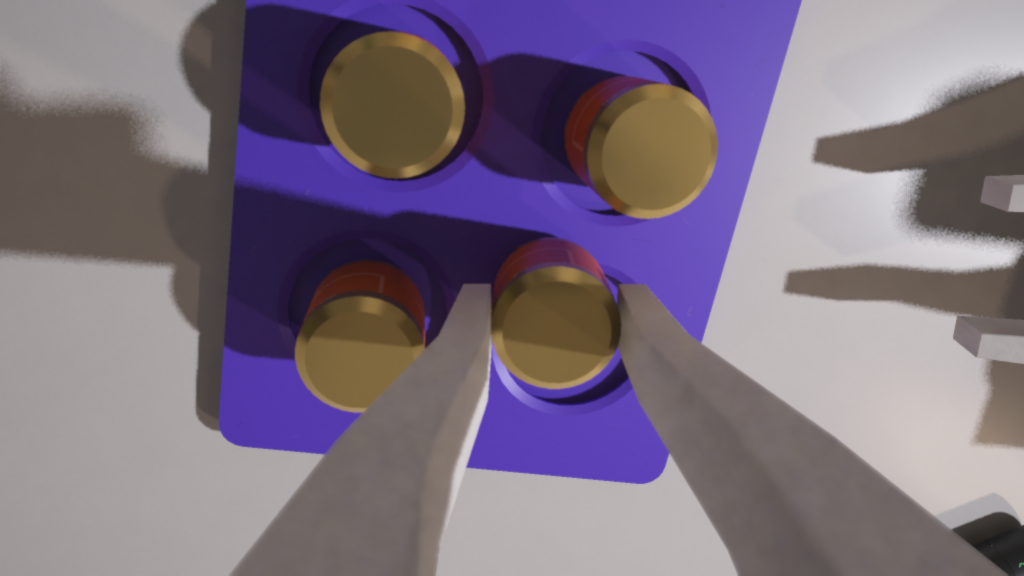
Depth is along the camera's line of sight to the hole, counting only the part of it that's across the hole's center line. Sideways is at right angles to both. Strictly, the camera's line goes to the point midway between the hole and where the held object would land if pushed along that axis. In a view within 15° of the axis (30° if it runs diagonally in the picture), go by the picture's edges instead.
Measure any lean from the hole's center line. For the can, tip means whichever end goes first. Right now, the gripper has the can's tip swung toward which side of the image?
Right

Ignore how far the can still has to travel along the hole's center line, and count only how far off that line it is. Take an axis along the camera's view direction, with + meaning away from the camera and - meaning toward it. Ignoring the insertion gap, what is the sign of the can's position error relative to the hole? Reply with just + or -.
-

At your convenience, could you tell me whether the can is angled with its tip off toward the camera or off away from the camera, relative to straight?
Away
